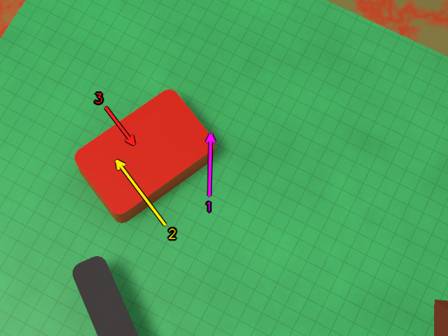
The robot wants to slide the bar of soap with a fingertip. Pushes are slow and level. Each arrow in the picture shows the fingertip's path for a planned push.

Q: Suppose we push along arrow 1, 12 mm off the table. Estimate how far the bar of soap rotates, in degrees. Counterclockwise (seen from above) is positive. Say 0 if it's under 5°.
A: 26
